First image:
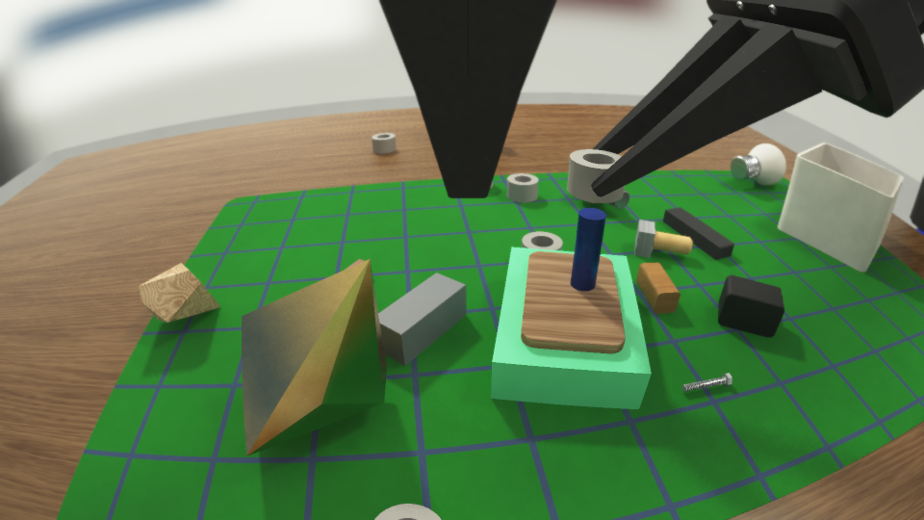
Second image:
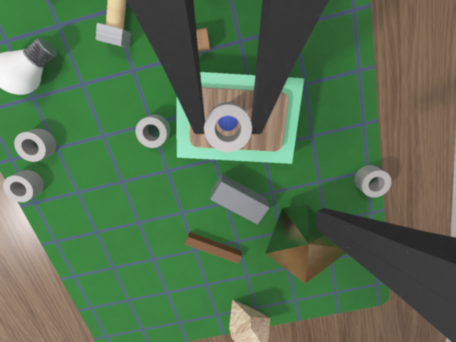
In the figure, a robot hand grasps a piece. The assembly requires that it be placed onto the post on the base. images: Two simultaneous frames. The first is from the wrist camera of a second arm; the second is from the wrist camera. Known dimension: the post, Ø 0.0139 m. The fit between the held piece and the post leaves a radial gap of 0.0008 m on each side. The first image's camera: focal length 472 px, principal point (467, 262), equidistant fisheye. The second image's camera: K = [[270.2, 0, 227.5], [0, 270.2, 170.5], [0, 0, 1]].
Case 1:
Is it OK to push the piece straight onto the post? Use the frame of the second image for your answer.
Yes. It's lined up and straight, so push it straight on.
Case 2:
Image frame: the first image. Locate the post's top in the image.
(592, 213)
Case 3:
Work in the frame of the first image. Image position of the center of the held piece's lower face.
(595, 191)
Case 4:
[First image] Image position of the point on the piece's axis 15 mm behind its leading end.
(598, 162)
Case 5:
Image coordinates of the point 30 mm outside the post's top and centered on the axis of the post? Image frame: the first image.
(599, 156)
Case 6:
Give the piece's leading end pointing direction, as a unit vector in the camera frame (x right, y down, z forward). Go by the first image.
[0.01, 0.85, 0.53]
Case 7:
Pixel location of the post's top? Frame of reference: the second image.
(227, 121)
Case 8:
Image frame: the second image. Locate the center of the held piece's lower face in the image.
(227, 124)
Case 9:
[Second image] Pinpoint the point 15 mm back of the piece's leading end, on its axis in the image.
(227, 128)
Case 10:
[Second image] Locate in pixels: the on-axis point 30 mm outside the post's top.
(227, 129)
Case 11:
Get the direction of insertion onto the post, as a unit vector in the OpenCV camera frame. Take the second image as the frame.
[0.00, -0.33, 0.94]
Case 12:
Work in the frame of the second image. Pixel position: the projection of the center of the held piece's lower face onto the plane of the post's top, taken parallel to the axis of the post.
(227, 121)
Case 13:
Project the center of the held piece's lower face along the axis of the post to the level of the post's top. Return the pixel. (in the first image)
(592, 213)
